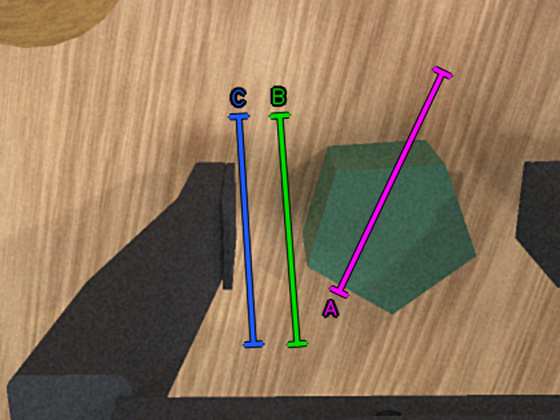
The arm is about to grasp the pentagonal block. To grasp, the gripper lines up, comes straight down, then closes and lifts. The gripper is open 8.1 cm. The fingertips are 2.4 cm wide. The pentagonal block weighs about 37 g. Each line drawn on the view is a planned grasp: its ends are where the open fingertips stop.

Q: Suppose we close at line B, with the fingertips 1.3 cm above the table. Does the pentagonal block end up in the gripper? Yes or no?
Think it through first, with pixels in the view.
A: Open fingertips: [279, 115] and [297, 343]
Way in: clear.
The fingers overlap it by 0.9 cm from their tips.
They only catch its edge, so the first finger pushes it aside.
Answer: No
